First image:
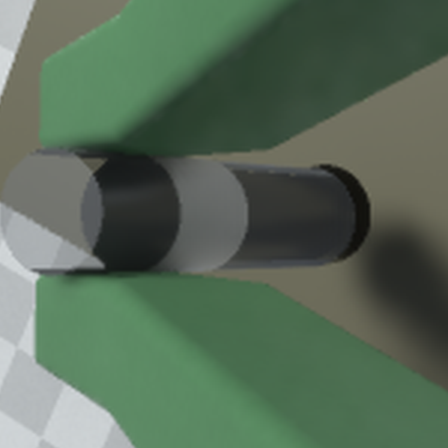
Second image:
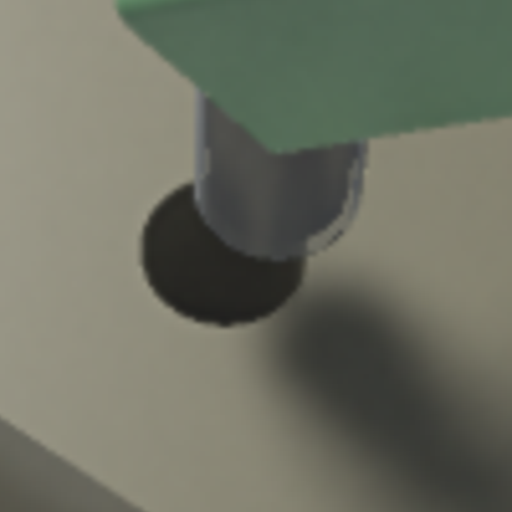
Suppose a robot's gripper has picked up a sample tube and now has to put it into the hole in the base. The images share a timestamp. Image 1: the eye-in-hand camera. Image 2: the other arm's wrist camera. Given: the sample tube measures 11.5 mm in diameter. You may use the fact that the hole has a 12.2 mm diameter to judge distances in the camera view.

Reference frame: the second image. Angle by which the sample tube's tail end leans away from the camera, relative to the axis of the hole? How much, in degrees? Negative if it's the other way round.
+2.3
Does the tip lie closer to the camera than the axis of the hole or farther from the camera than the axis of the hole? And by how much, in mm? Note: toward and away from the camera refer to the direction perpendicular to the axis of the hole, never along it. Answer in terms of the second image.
0.4 mm closer
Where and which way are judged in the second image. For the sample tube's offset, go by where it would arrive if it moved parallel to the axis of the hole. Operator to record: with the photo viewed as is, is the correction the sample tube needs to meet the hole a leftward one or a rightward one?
Leftward
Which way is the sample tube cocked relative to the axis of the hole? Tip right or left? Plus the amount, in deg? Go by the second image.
1.1 degrees right
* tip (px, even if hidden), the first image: [314, 217]
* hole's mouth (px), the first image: [325, 214]
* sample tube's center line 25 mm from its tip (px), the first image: [202, 215]
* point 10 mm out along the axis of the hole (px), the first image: [288, 216]
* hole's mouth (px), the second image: [223, 250]
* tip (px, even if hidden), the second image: [277, 193]
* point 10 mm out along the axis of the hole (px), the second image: [228, 186]
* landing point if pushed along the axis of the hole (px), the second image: [270, 258]
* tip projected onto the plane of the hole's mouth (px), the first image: [351, 215]
